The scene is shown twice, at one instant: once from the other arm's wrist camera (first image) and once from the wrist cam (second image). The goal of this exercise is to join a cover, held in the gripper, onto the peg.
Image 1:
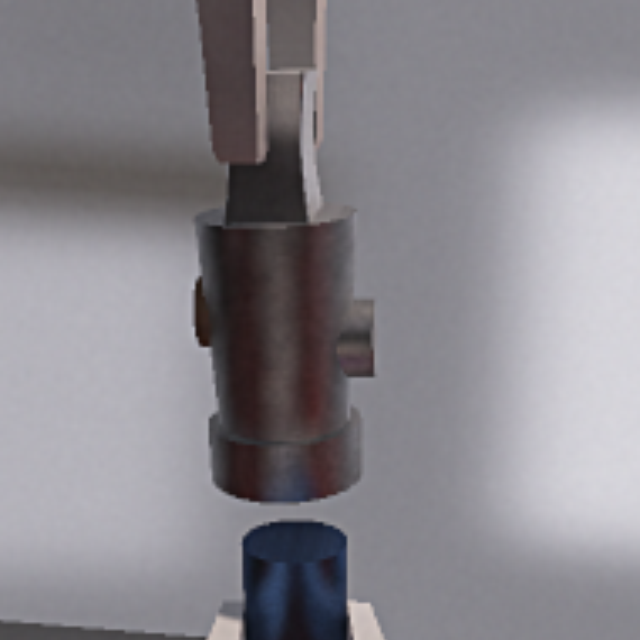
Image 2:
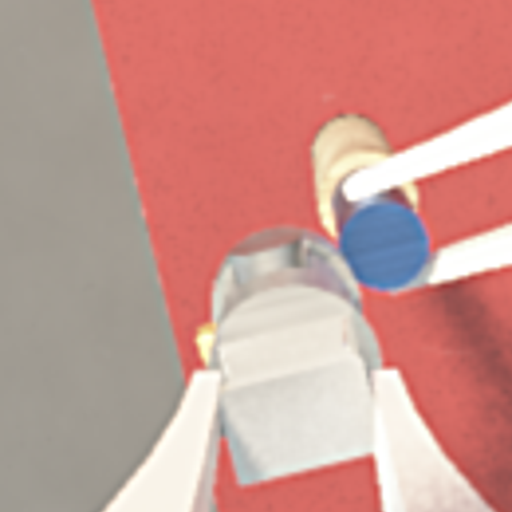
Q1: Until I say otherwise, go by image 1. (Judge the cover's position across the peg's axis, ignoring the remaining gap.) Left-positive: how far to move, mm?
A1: -1 mm

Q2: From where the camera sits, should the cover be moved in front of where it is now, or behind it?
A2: in front

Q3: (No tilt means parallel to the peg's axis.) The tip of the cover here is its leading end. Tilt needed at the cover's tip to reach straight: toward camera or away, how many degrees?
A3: Toward, 2°

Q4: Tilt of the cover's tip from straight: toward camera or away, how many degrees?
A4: Away, 2°

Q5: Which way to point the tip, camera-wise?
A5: Toward the camera.
